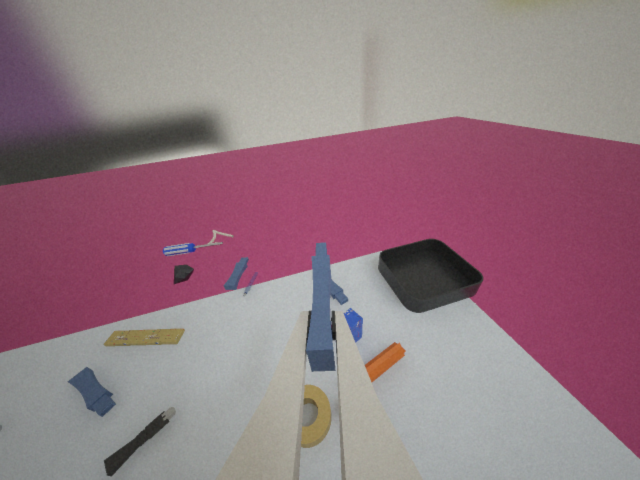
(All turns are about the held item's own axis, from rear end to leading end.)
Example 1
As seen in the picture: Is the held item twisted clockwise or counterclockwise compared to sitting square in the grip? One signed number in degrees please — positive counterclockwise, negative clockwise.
+4
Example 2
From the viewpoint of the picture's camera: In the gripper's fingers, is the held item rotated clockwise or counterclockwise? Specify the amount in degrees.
counterclockwise, 4 deg
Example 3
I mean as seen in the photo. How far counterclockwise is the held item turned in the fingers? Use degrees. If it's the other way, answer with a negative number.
+4
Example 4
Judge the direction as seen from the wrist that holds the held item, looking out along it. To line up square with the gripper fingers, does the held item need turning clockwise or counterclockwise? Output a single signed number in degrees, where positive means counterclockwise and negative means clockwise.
-4
